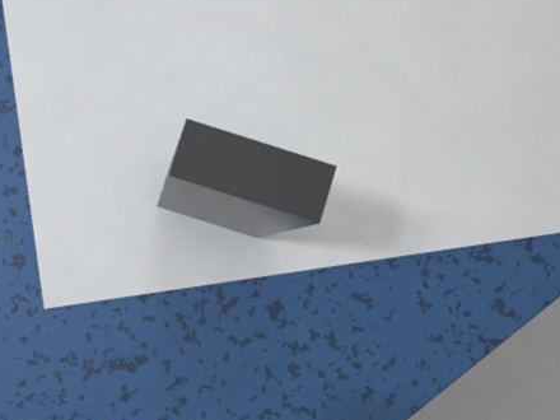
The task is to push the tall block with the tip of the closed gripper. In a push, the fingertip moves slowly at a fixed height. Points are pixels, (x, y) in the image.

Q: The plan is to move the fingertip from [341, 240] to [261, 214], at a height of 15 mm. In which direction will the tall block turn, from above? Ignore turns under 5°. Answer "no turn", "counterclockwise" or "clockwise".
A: no turn
